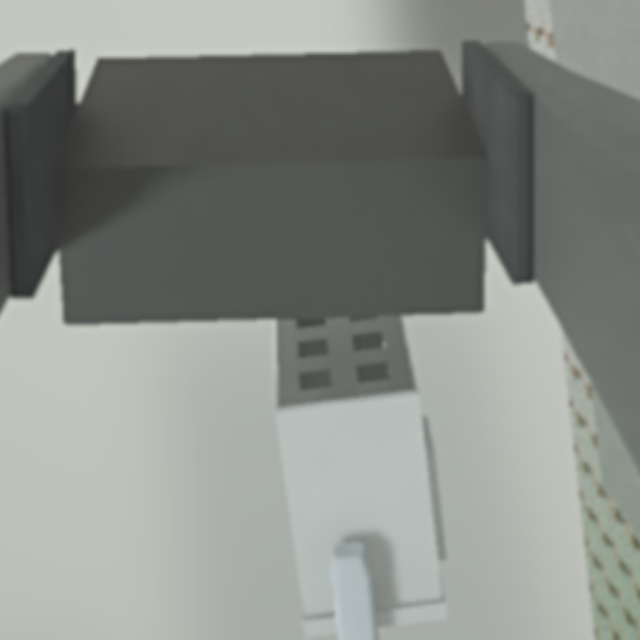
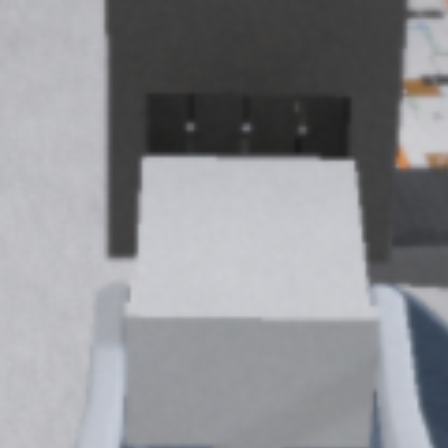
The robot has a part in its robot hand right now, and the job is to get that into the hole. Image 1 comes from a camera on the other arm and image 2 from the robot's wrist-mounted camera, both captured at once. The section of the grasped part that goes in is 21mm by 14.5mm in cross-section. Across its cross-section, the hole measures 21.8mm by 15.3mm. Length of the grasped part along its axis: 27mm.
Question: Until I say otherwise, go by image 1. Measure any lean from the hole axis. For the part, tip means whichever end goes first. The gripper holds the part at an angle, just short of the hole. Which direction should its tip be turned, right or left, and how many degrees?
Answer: Right, 6 degrees
